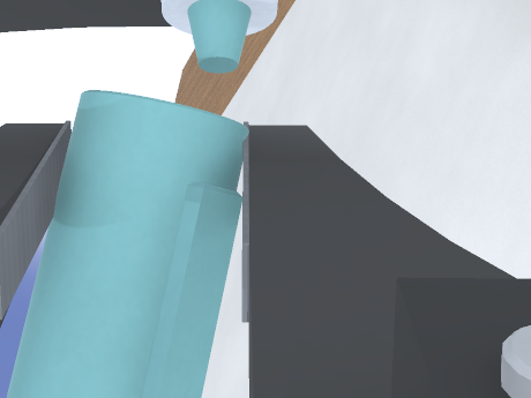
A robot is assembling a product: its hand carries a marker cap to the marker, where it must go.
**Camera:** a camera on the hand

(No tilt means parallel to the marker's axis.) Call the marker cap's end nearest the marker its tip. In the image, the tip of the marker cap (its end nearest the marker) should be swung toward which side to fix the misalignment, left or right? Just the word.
left
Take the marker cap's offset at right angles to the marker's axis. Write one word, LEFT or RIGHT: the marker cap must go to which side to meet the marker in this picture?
RIGHT
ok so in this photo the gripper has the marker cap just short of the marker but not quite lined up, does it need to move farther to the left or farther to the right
farther to the right
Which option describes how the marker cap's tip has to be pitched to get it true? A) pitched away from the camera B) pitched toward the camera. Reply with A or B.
A
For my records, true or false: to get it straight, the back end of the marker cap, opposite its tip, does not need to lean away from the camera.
True
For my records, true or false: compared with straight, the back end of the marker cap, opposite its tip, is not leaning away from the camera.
False
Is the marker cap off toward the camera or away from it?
toward
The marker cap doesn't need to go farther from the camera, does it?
Yes, it does.
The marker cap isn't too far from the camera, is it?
No, it isn't.
